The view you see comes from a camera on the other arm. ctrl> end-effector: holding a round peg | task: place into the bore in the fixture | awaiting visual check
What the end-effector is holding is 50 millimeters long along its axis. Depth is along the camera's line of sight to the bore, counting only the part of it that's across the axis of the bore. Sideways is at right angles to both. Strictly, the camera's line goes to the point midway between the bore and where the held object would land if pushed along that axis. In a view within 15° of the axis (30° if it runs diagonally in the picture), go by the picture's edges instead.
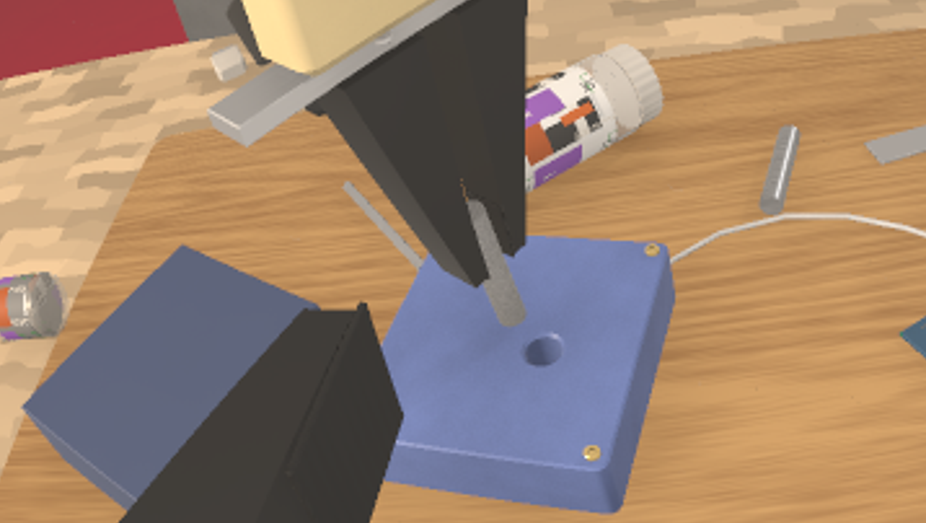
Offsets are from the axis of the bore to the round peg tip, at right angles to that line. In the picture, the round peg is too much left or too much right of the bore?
Too much left
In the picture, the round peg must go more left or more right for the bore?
More right
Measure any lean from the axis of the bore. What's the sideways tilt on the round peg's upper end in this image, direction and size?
Left, 3.7°
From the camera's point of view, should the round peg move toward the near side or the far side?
Toward the near side.
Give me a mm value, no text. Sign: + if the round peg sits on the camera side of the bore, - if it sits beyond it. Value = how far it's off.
-16.8
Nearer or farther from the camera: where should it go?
nearer
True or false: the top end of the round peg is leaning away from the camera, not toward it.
False
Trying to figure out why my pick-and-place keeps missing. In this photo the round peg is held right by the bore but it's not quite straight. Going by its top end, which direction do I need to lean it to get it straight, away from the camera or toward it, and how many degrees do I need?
Away from the camera, 2.4°
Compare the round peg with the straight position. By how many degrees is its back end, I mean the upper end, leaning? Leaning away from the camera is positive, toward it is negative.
-2.4°
